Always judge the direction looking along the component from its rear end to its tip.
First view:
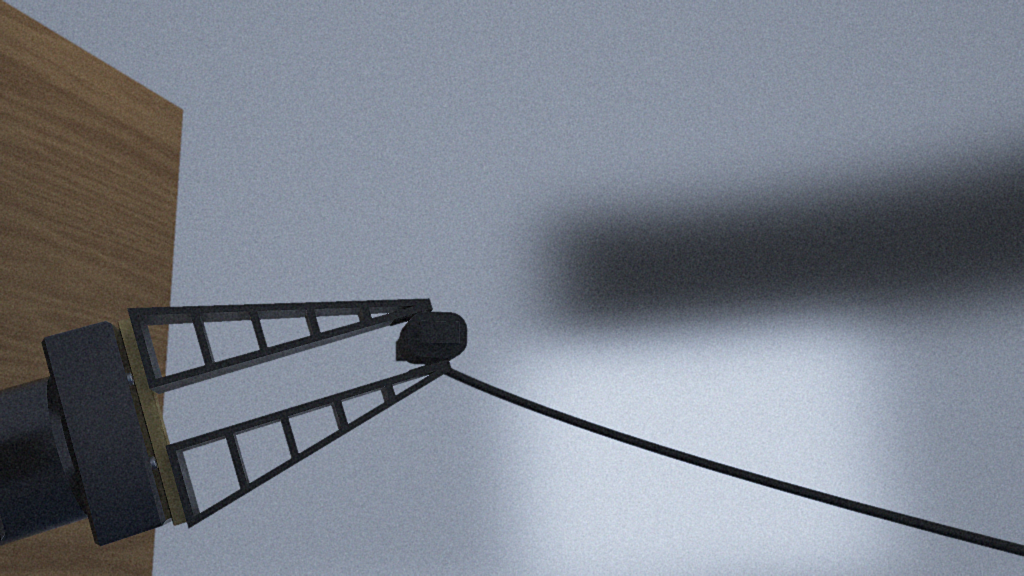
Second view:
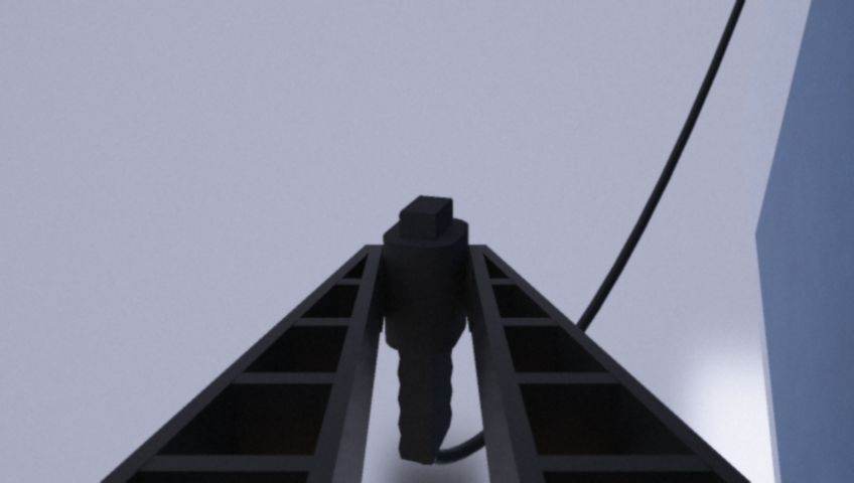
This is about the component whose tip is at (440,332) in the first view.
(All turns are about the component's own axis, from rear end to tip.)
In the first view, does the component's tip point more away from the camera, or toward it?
Toward
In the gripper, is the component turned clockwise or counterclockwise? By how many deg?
Counterclockwise, 18°
